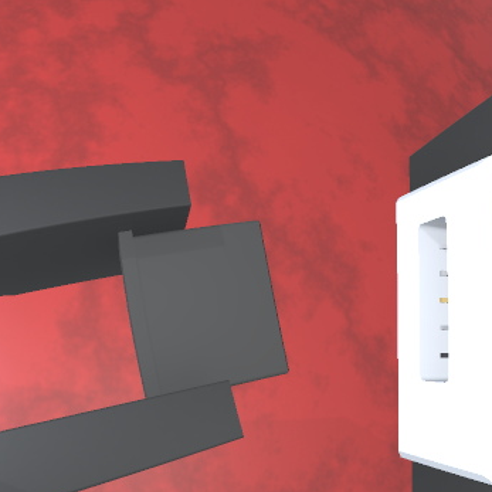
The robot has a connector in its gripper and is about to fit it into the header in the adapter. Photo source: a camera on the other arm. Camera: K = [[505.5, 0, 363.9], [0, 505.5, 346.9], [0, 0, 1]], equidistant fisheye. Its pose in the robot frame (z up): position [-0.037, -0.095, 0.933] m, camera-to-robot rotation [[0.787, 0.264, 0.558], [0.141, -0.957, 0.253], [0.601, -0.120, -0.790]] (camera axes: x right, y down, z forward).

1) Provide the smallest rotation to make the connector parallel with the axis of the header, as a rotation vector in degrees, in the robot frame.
[1, 2, -11]

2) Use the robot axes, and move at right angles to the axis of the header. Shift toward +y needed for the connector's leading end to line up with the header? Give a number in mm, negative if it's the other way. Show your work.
Move toward the bottom of the picture ≈ -1.1 mm, along [0.27, -0.93, -0.23]
Move further from the camera ≈ -14.4 mm, along [0.09, 0.26, -0.96]
y: -1.1 × -0.93 + -14.4 × 0.26 = -2.7 mm
Final answer: -2.7

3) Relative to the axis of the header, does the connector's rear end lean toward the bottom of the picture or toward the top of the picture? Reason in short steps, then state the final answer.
Leading end at [268, 298]
20 mm back along its center line: [141, 321]
If it were straight, that would be at [140, 294]
The difference has a component of 26.7 px toward the bottom of the picture
At about 6.87 px/mm, that's 26.7 / 6.87 = 3.9 mm
Its rear end leans asin(3.9 / 20) = 11° that way, so its leading end points toward the top of the picture
Final answer: Down

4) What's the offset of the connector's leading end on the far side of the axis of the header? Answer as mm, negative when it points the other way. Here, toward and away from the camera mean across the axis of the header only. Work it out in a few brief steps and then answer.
Leading end at [268, 298], header at [433, 299]
Gap along the axis ≈ 21.0 mm
Pushed straight in, it lands at [384, 303]
Its miss has a component of 48.6 px further from the camera
Scale that way ≈ 3.37 px/mm
Offset = 48.6 / 3.37 = 14.4 mm
Final answer: +14.4

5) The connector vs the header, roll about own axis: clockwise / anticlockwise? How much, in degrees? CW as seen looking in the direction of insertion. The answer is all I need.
3° anticlockwise

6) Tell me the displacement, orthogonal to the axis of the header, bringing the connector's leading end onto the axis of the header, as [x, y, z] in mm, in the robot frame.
[-1.5, -2.7, 14.1]

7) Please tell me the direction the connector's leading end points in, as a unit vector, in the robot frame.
[0.89, 0.43, 0.18]

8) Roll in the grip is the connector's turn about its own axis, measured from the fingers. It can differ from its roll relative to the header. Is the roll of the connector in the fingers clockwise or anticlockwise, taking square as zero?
Clockwise
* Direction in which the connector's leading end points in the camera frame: [0.86, -0.19, 0.46]
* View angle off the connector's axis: 72°
